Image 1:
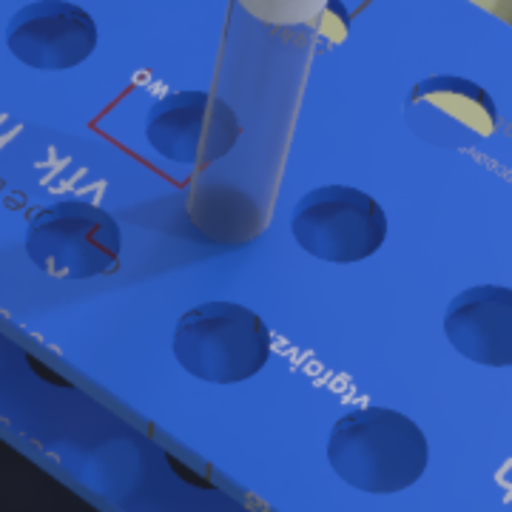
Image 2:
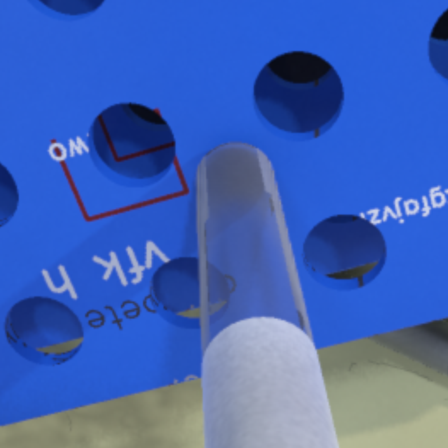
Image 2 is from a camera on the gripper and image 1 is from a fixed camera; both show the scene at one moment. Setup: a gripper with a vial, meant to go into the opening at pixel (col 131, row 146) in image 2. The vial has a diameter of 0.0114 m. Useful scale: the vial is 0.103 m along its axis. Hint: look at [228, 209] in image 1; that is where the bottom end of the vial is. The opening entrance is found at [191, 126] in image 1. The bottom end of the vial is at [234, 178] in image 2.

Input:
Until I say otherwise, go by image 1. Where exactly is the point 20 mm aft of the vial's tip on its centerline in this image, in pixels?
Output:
[247, 127]
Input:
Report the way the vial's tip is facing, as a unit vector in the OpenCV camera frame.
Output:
[-0.07, 0.54, 0.84]
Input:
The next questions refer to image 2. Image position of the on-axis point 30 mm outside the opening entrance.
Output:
[90, 233]
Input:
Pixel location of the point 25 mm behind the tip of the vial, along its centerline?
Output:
[244, 252]
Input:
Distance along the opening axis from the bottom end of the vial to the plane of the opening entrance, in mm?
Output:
1.1 mm
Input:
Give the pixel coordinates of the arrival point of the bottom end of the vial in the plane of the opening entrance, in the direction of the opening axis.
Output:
[235, 175]
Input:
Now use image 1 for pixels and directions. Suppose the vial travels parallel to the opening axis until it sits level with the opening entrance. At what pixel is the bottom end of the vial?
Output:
[228, 214]
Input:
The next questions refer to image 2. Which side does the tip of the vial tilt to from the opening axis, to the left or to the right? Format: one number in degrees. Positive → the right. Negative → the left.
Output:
-6.3
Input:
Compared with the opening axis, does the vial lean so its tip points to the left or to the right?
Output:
Left
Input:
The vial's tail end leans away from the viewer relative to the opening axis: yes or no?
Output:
No
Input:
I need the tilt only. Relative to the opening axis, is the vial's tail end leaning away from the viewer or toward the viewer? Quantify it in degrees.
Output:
2.3° toward
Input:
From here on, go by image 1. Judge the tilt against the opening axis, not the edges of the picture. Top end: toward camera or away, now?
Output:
toward
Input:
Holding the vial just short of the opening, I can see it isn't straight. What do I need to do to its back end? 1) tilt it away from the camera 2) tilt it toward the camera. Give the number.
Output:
1
